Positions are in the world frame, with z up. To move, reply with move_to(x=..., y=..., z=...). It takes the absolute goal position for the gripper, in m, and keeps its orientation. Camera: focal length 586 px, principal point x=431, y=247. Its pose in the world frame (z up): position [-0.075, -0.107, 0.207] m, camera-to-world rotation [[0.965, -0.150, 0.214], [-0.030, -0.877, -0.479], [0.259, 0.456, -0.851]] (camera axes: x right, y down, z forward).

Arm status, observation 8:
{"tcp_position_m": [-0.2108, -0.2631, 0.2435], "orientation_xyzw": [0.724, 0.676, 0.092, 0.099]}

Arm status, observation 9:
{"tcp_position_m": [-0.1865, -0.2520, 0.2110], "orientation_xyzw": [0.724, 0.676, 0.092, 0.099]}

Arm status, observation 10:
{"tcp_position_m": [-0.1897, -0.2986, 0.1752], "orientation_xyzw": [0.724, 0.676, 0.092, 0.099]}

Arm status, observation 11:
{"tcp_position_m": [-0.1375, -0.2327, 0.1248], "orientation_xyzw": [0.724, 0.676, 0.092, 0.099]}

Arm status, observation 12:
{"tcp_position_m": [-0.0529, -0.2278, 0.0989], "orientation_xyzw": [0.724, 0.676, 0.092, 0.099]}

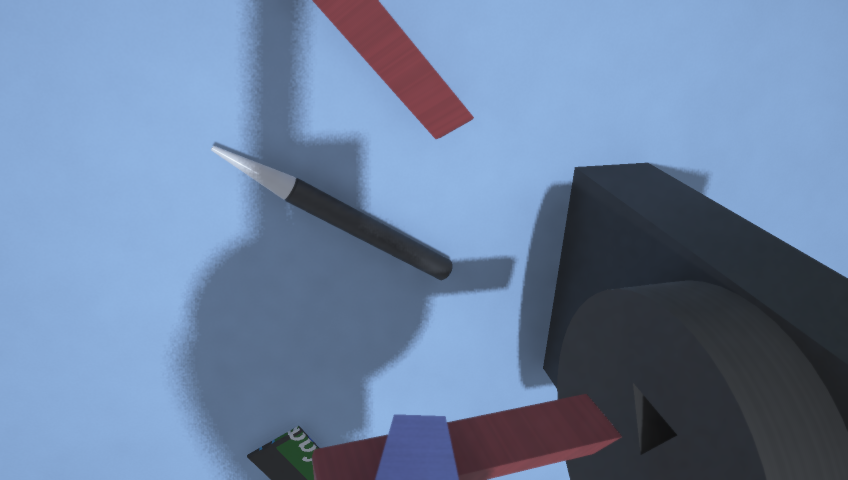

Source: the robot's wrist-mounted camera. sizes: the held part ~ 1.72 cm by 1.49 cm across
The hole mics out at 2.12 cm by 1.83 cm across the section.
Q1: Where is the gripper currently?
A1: [-0.0529, -0.2278, 0.0989]
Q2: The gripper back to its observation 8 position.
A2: move_to(x=-0.2108, y=-0.2631, z=0.2435)
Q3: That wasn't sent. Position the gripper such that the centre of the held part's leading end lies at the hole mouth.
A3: move_to(x=-0.0393, y=-0.2285, z=0.1009)
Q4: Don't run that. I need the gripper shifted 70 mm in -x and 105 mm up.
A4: move_to(x=-0.1229, y=-0.2278, z=0.2039)
